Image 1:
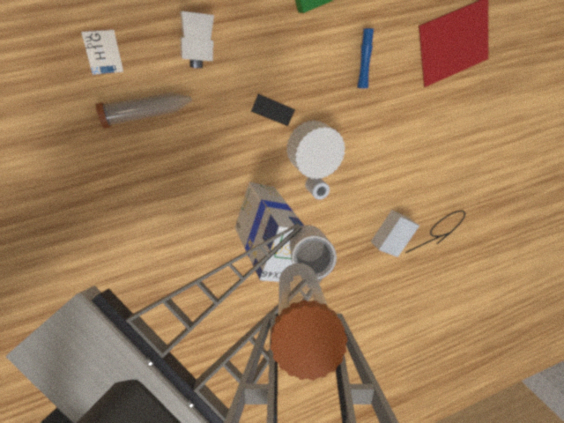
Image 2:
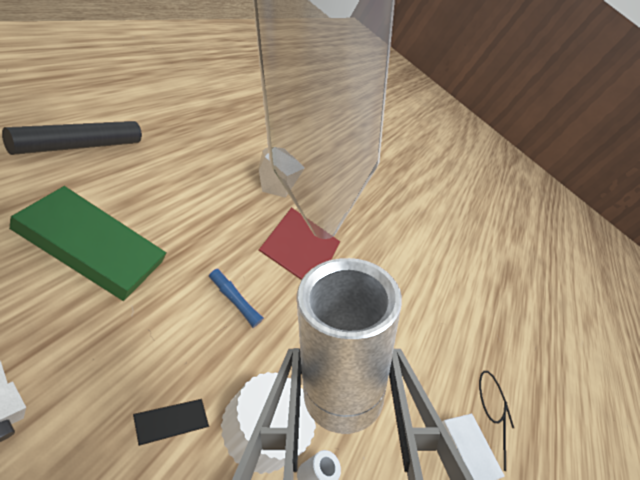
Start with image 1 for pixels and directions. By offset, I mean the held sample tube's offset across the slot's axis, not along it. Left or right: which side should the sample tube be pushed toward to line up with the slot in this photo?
right
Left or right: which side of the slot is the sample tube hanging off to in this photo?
left
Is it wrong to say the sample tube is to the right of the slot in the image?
Yes
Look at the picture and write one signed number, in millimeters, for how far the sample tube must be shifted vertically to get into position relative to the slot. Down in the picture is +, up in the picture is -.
-1.9 mm
